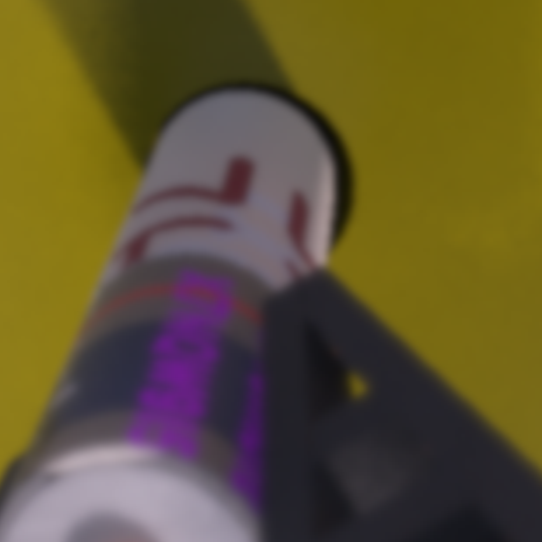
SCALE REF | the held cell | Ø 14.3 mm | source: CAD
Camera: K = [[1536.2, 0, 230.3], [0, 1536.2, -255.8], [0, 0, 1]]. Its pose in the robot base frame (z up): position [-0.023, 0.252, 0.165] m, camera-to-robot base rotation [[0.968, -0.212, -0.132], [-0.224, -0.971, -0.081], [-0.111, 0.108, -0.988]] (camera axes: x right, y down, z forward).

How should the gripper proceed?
It's lined up and straight, so push it straight in.

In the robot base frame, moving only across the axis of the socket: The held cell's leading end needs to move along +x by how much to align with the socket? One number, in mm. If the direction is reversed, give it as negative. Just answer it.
0.3

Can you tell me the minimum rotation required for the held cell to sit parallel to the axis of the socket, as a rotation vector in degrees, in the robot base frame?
[0, 0, 0]

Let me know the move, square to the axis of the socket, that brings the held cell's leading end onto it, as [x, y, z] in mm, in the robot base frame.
[0.3, -0.7, 0.0]

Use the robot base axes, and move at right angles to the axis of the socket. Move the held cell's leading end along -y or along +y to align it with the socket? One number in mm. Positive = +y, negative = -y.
-0.7
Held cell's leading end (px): (242, 177)
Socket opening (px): (249, 184)
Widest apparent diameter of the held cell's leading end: 181 px
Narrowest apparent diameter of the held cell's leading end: 170 px
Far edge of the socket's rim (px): (223, 281)
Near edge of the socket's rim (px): (275, 85)
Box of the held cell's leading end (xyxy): [154, 90, 332, 263]
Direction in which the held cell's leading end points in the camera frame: [0.11, -0.11, 0.99]
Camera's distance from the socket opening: 12.7 cm
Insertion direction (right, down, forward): [0.11, -0.11, 0.99]
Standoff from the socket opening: 0.2 mm
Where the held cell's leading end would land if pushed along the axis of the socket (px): (243, 176)
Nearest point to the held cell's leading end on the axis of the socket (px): (248, 185)
